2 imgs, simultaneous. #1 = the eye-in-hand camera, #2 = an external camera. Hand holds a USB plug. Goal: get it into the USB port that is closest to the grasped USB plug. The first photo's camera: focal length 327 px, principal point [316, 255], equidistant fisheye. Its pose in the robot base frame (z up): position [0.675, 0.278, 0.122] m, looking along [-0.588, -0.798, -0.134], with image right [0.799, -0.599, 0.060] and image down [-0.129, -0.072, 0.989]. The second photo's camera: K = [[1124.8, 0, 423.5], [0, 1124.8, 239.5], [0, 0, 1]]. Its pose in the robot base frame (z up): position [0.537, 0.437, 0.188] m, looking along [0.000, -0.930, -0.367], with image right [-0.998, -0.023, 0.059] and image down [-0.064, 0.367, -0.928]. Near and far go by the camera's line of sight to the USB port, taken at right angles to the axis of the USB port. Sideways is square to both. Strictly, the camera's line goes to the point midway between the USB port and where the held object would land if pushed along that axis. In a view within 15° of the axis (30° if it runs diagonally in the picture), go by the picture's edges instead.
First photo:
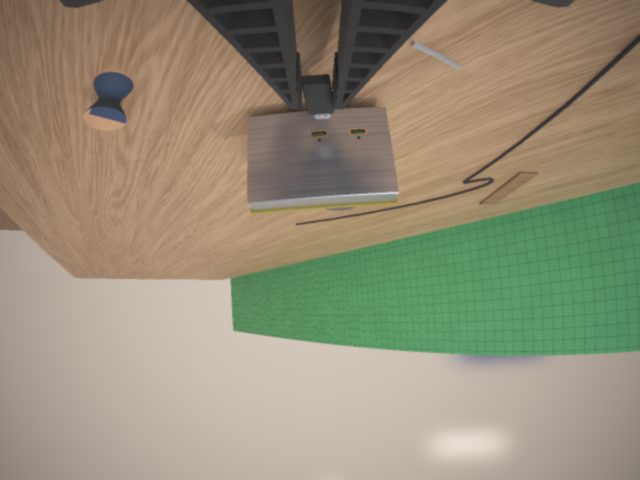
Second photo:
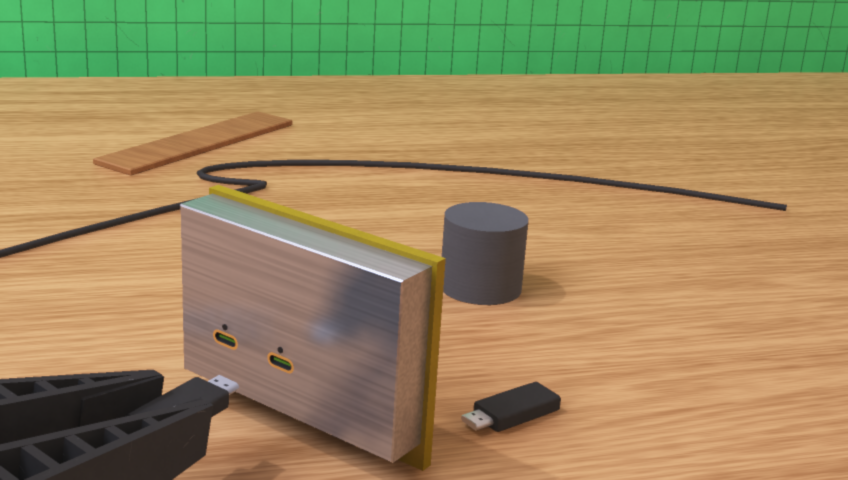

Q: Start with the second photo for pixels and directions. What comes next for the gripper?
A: Tilt the USB plug's rear end 2.0 degrees toward the top of the picture and 3.2 degrees away from the viewer, pivoting on its tip. Twist it 3.5 degrees anticlockwise, as seen from its rear end. Move the USB plug 1.9 mm toward the bottom of the picture and 2.0 mm toward the viewer. Then push it straight in.
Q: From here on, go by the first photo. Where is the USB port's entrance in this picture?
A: [319, 133]
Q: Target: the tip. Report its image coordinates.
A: [322, 116]
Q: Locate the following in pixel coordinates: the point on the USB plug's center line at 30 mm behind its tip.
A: [316, 84]
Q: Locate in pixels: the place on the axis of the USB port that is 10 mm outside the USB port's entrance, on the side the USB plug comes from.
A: [318, 125]
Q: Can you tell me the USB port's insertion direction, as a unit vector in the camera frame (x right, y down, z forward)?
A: [0.05, 0.13, 0.99]
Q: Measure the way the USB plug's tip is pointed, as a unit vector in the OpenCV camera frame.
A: [0.11, 0.12, 0.99]
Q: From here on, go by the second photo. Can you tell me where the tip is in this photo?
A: [228, 382]
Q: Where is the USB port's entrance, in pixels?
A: [280, 362]
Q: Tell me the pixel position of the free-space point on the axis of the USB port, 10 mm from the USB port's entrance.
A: [257, 374]
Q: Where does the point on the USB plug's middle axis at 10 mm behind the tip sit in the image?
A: [205, 395]
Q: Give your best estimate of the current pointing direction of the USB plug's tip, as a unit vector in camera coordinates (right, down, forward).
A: [0.52, -0.28, 0.81]
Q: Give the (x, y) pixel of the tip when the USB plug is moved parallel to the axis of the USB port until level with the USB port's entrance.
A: [273, 359]
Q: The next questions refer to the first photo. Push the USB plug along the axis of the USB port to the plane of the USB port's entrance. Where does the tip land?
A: [323, 133]
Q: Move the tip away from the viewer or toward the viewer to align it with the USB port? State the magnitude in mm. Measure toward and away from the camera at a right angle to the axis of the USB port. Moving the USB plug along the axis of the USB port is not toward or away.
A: away, 0.2 mm
